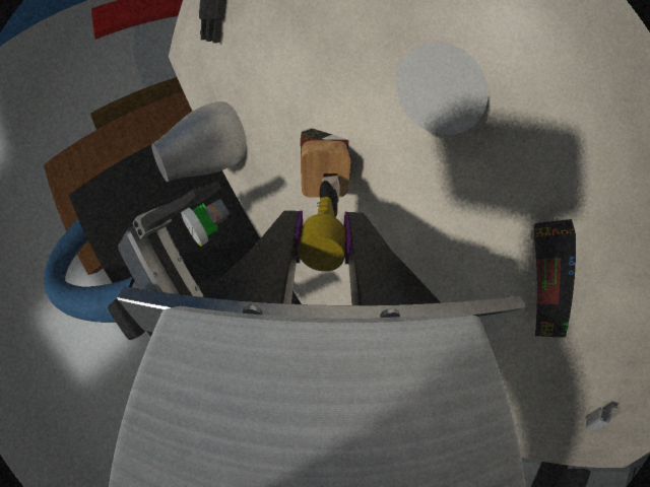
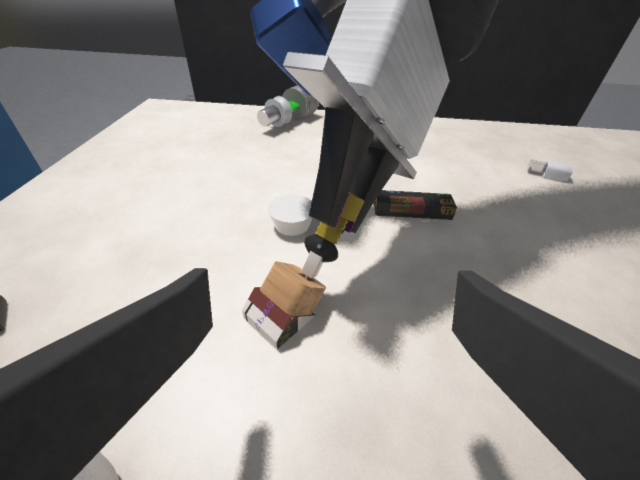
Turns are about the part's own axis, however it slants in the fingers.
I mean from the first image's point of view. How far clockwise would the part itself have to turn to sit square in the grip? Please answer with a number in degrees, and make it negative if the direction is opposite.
13.4

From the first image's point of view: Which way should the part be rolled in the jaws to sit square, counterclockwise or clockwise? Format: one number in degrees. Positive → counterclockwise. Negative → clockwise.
-13.4

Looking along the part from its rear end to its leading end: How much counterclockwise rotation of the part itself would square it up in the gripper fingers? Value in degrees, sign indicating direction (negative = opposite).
-13.4
